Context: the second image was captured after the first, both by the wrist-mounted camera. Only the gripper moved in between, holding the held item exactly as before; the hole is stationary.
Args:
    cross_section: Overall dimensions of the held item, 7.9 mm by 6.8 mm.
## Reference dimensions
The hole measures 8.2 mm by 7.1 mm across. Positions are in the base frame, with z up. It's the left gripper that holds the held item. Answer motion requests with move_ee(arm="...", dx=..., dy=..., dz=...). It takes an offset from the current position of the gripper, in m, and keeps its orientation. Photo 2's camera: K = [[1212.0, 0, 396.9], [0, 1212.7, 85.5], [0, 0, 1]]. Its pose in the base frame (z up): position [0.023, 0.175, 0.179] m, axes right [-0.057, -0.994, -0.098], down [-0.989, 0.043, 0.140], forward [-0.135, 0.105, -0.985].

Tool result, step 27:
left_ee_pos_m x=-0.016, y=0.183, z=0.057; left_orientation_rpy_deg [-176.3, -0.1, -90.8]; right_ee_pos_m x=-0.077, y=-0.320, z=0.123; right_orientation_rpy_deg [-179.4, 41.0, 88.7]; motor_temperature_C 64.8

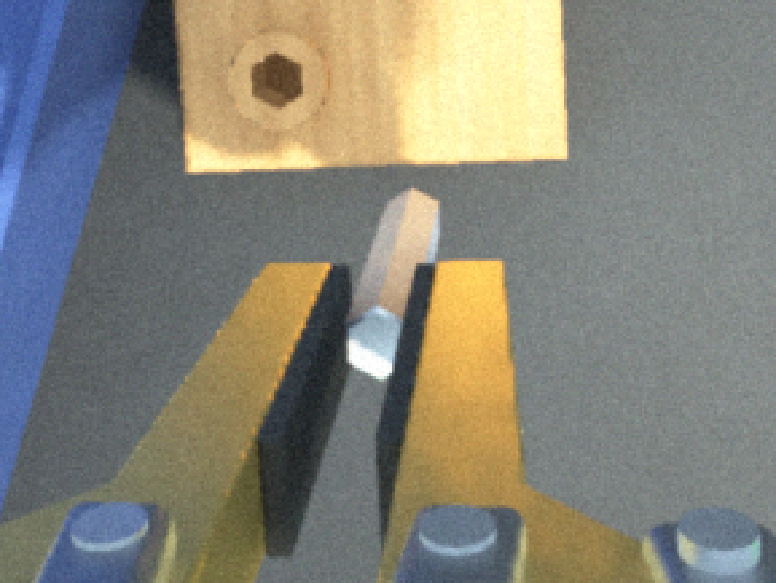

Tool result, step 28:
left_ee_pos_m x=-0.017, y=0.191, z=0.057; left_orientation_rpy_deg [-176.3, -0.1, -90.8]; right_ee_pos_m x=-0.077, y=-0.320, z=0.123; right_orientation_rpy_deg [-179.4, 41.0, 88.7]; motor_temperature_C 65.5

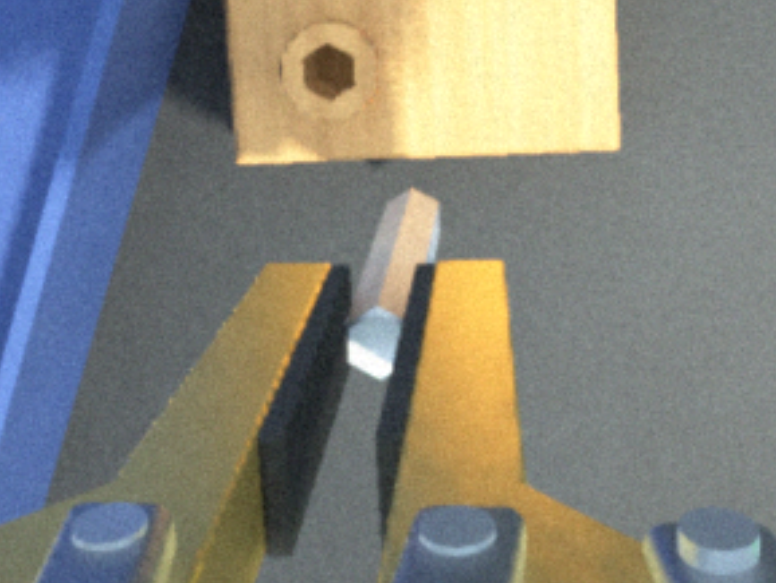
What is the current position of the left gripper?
x=-0.017, y=0.191, z=0.057
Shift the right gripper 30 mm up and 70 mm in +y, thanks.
move_ee(arm="right", dx=0.000, dy=0.070, dz=0.030)
